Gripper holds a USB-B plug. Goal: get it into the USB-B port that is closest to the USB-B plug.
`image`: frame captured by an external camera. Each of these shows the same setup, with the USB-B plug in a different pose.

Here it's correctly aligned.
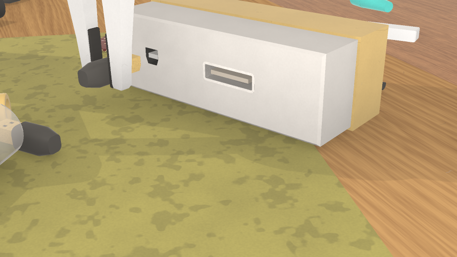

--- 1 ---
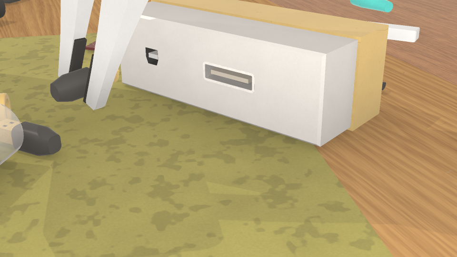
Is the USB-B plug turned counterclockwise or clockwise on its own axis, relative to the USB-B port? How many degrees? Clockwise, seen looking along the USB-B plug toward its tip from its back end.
Clockwise, 20°

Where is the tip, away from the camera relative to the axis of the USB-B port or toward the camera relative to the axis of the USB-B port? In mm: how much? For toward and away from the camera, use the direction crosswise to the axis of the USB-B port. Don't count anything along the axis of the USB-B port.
Away, 0.5 mm

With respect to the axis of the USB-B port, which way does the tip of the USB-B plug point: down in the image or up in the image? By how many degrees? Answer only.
Up, 1°

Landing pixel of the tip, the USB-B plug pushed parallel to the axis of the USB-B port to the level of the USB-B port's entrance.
[152, 59]

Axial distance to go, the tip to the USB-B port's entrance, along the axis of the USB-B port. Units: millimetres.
23.7 mm

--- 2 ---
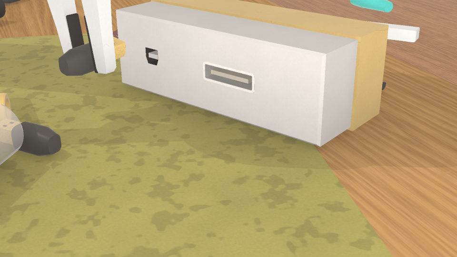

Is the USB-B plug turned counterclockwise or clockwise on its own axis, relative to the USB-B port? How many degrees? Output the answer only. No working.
Clockwise, 8°

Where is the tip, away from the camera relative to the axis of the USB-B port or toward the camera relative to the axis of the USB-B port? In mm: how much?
Toward, 3.4 mm

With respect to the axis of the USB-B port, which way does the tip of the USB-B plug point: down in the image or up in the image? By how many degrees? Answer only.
Up, 2°

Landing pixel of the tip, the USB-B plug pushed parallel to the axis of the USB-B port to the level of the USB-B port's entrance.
[150, 37]

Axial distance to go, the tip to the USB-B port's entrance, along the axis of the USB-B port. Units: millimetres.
18.9 mm

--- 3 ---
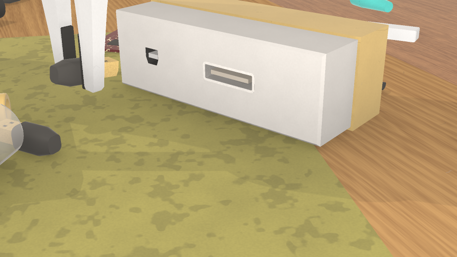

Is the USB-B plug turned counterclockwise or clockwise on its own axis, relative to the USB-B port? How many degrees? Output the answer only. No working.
Clockwise, 3°

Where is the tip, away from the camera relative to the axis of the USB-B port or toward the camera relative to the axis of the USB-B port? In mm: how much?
Away, 1.1 mm

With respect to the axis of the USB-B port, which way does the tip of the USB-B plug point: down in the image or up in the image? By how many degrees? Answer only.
Down, 8°

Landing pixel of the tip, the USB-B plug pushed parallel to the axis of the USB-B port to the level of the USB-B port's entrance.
[149, 54]

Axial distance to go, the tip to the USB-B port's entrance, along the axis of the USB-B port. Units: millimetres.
22.6 mm

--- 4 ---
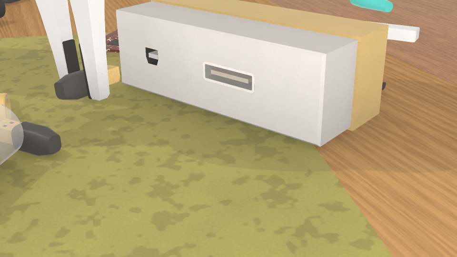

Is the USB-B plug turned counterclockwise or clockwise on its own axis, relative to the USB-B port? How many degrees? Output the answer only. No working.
Counterclockwise, 6°

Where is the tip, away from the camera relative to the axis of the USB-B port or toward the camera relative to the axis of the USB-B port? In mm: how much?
Away, 4.4 mm

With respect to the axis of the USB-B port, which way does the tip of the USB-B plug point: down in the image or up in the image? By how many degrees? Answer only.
0°

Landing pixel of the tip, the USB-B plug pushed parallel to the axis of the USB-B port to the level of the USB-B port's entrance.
[147, 62]

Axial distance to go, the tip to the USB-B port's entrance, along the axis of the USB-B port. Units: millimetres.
20.9 mm

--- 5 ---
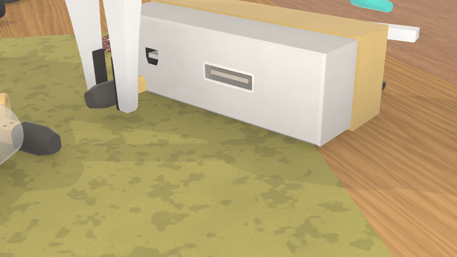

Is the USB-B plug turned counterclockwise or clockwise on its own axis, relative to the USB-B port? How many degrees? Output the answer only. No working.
Counterclockwise, 18°

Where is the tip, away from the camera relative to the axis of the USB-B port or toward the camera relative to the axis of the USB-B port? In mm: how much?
Toward, 0.1 mm

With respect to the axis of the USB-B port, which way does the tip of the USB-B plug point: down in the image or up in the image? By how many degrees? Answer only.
Down, 1°

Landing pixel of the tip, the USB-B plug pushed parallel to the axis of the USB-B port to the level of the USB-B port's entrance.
[159, 76]

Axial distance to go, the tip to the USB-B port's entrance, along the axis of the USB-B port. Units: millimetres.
12.3 mm

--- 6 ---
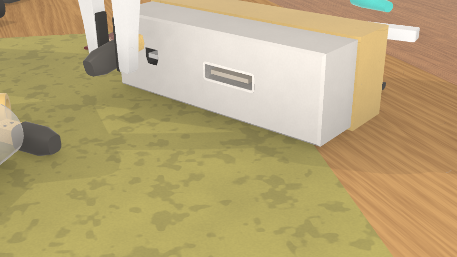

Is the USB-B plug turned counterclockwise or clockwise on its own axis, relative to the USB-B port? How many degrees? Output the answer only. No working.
0°

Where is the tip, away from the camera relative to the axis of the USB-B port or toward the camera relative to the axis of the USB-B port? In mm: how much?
Toward, 2.4 mm

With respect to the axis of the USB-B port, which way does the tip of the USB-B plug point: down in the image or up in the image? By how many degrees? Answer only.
Up, 11°

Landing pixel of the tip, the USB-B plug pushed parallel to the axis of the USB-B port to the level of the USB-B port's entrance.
[149, 37]

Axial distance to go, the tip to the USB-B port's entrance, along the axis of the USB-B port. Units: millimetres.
6.7 mm

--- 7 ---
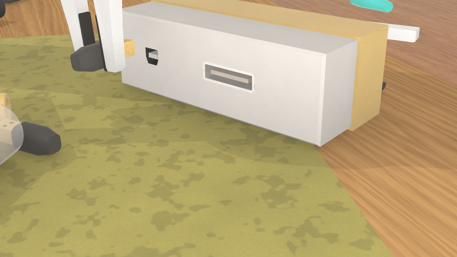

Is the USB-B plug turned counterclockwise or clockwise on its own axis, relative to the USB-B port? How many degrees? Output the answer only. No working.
Counterclockwise, 6°

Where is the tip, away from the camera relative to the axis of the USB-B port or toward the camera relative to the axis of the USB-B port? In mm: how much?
Toward, 2.1 mm

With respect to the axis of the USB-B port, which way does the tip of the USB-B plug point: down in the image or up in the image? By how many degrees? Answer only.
0°

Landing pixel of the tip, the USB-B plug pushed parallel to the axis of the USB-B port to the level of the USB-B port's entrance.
[149, 40]

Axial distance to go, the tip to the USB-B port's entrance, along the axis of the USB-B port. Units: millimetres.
12.8 mm
